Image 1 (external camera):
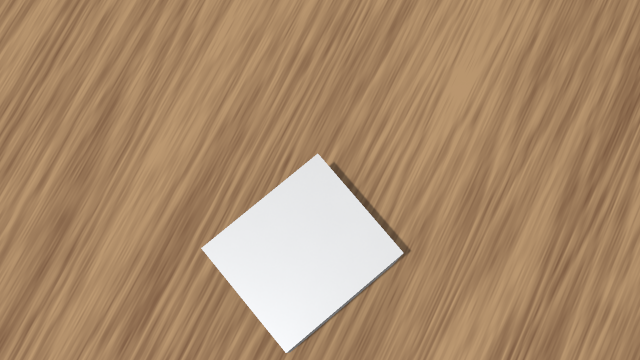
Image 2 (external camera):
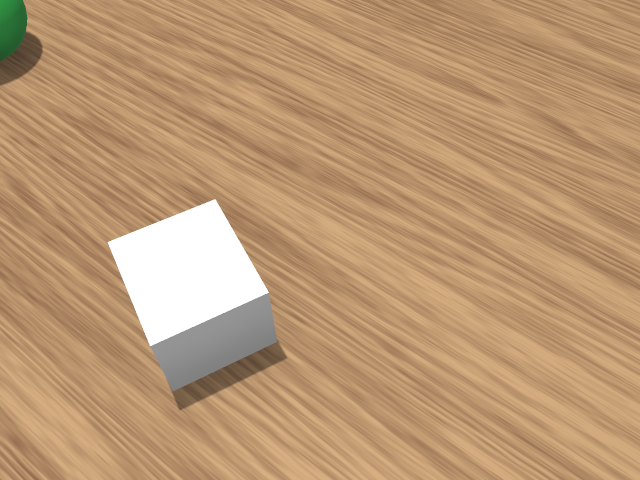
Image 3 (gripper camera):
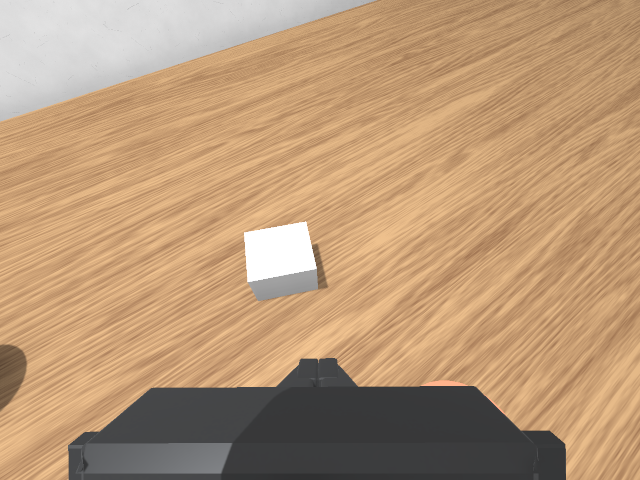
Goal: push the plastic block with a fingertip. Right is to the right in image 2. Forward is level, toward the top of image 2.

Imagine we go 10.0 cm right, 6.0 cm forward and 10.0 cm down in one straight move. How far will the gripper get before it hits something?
About 12.8 cm
